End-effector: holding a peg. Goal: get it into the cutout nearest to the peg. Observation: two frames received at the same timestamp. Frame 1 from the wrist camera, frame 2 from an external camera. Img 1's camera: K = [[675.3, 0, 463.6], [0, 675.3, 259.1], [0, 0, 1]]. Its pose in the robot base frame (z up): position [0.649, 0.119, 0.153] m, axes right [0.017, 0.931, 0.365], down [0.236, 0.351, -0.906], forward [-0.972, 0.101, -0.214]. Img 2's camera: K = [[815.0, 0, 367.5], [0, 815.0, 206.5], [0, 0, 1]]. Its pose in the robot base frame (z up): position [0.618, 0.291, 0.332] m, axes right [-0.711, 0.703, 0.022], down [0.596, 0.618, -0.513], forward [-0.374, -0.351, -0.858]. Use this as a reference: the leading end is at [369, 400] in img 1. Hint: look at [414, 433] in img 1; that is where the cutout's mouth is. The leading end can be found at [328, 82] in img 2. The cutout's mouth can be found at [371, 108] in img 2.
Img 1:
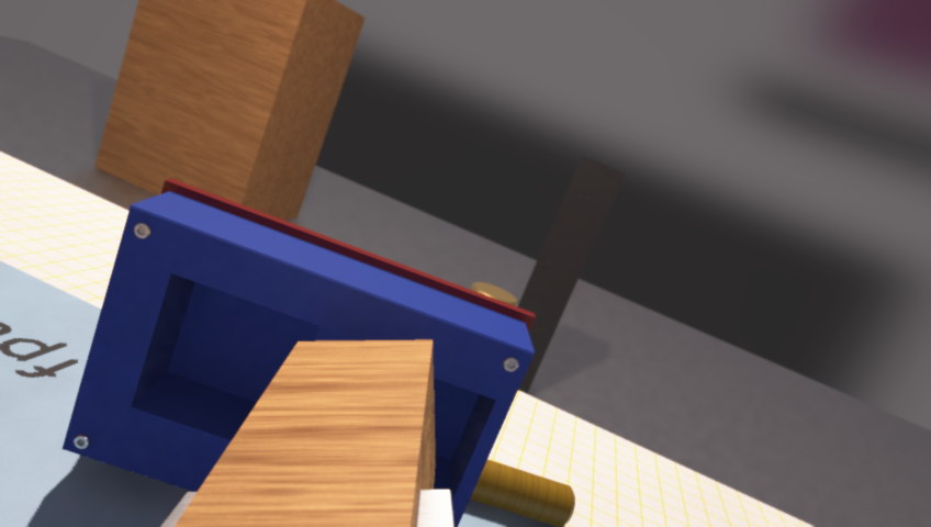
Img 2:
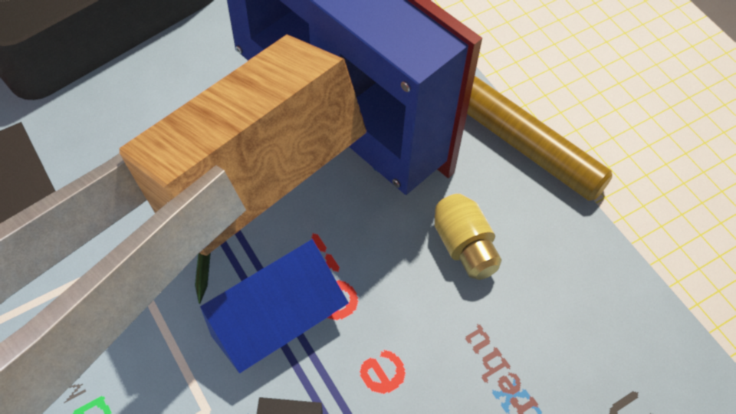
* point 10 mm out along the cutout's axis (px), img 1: [413, 450]
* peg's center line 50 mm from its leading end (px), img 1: [337, 503]
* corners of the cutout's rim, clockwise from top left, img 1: [377, 357], [496, 400], [450, 504], [335, 465]
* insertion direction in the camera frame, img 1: [-0.02, -0.24, 0.97]
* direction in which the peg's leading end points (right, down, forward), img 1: [0.00, -0.23, 0.97]
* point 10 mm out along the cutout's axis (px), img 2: [354, 121]
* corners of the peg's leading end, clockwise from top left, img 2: [291, 36], [344, 59], [365, 128], [315, 102]
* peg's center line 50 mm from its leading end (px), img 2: [235, 149]
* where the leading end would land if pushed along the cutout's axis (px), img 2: [343, 71]
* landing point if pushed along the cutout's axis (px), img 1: [372, 388]
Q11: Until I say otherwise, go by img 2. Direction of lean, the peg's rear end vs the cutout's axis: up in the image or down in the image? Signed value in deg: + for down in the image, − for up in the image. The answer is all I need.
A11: -1
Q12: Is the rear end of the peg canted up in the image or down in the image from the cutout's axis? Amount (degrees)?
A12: up, 1°
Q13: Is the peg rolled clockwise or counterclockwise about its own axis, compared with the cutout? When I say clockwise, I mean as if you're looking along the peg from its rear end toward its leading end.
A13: counterclockwise
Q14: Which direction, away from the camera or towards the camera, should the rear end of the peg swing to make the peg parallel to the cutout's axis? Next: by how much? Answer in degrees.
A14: towards, 1°
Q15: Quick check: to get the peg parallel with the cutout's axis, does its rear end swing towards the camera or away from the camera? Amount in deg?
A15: towards, 1°
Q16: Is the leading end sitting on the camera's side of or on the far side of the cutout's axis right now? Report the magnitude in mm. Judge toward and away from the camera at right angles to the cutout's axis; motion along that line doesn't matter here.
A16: far side, 0.3 mm
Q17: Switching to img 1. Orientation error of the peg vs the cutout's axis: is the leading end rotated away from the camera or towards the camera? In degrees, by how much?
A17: 0°
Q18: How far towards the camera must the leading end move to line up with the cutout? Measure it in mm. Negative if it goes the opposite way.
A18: -12.2
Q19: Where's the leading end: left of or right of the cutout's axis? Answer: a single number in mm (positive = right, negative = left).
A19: -15.0
